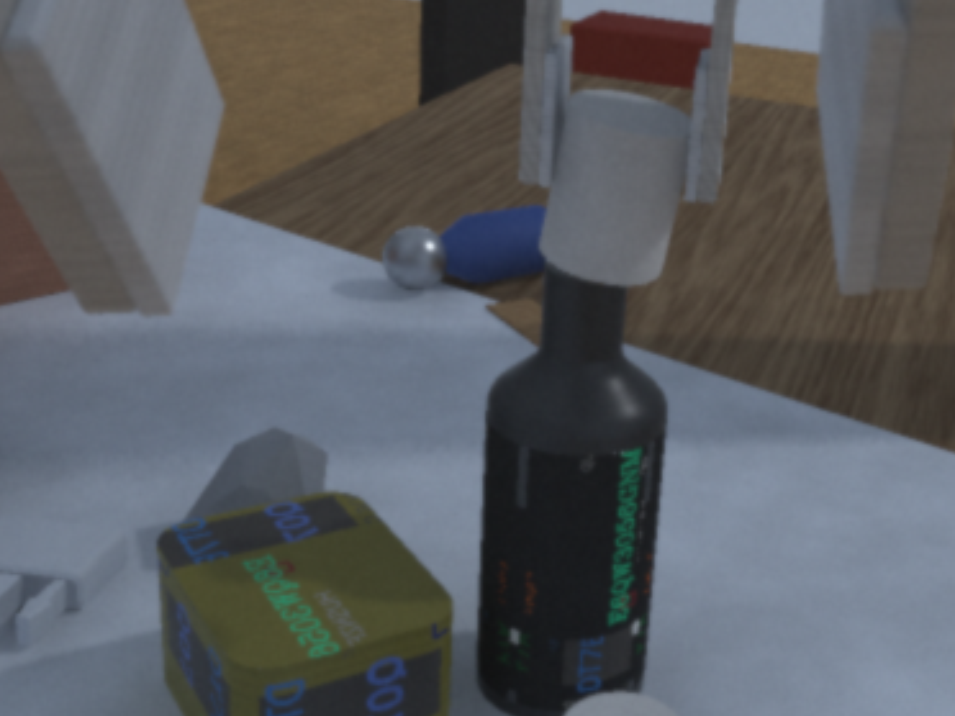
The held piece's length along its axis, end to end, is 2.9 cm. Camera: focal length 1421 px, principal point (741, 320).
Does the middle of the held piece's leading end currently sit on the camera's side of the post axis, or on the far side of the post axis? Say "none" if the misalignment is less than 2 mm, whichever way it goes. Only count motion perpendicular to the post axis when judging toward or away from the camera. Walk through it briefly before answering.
Lower end at (600, 258), post at (586, 265)
Gap along the axis ≈ 11.4 mm
Pushed straight on, it lands at (596, 314)
Its miss has a component of 48.5 px towards the camera
Scale that way ≈ 1.72 px/mm
Offset = 48.5 / 1.72 = 28.2 mm
=> camera's side
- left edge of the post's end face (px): (544, 262)
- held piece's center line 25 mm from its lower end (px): (628, 133)
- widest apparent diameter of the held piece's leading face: 124 px
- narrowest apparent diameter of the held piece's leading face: 48 px
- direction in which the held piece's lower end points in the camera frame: [-0.24, 0.88, 0.41]
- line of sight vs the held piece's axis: 67°
